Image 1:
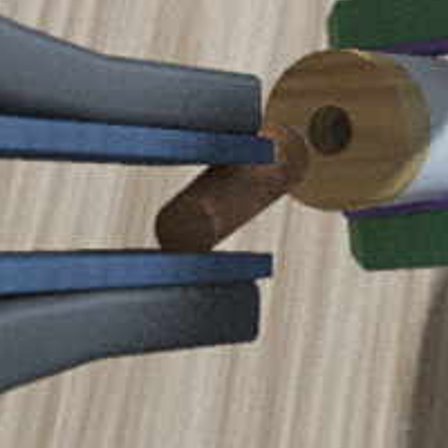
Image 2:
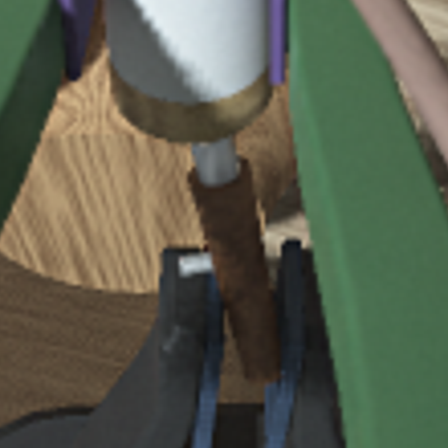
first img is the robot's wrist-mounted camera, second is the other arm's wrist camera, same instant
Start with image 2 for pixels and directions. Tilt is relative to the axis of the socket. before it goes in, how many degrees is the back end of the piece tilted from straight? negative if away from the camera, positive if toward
+18°
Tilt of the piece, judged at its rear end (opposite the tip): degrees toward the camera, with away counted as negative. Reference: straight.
18°
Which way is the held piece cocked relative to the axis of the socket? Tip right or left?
left
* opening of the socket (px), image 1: (329, 130)
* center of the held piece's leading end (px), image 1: (285, 147)
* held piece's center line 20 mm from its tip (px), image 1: (232, 190)
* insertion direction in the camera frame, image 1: [0.60, -0.04, 0.80]
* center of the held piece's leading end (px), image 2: (209, 132)
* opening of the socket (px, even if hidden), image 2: (193, 79)
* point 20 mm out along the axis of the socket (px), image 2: (197, 196)
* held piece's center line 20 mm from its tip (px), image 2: (243, 279)
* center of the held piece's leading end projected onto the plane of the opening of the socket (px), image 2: (208, 78)
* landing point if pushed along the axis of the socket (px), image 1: (329, 145)
